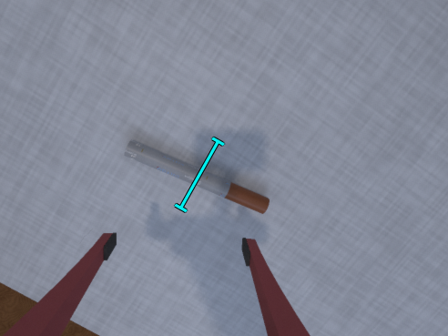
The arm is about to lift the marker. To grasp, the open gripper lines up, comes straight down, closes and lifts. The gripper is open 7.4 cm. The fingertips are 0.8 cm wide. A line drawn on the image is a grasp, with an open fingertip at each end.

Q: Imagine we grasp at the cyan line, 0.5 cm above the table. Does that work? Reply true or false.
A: true
